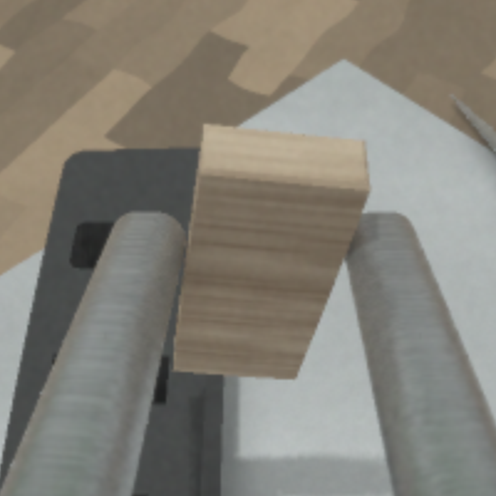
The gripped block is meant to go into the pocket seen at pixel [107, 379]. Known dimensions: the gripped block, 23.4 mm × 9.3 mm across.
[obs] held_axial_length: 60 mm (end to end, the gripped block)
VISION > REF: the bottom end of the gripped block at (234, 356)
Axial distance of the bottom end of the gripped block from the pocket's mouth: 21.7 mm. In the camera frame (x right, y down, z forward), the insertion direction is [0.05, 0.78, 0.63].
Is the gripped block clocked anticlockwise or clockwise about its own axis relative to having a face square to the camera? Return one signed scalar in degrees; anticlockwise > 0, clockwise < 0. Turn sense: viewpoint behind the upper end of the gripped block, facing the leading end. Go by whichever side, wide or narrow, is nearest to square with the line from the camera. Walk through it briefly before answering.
Across its leading end, its midline runs from (177, 351) to (291, 360)
Square to the camera, that would run from (179, 341) to (290, 370)
So it's rolled about 11° anticlockwise
=> 11
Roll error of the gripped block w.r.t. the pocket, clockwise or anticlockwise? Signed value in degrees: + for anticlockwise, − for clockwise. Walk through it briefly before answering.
Across its leading end, its midline runs from (177, 351) to (291, 360)
Matched to the pocket, that would run from (177, 351) to (291, 360)
So it's rolled about 0°
=> 0
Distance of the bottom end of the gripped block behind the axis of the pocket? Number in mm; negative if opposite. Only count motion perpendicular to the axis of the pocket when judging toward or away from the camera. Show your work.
Leading end at (234, 356), pocket at (107, 379)
Gap along the axis ≈ 21.7 mm
Pushed straight in, it lands at (242, 406)
Its miss has a component of 60.7 px toward the viewer
Scale that way ≈ 3.93 px/mm
Offset = 60.7 / 3.93 = 15.4 mm
=> -15.4
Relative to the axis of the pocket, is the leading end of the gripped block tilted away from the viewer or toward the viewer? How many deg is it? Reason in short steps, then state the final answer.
Leading end at (234, 356)
50 mm back along its center line: (275, 198)
If it were straight, that would be at (209, 183)
The difference has a component of 26.9 px toward the viewer
At about 5.08 px/mm, that's 26.9 / 5.08 = 5.3 mm
Its upper end leans asin(5.3 / 50) = 6° that way, so its leading end points away from the viewer
=> away, 6 degrees
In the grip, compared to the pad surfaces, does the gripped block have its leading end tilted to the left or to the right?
left
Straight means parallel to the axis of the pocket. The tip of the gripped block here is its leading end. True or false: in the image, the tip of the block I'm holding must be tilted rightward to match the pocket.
True
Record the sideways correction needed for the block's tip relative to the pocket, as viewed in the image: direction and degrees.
Right, 10°
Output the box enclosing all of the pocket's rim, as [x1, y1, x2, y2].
[45, 353, 169, 406]
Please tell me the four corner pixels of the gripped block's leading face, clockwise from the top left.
(179, 333), (290, 342), (291, 378), (176, 369)
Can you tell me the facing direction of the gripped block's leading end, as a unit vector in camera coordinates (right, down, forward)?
[-0.15, 0.74, 0.66]
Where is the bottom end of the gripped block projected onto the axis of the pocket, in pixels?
(87, 327)
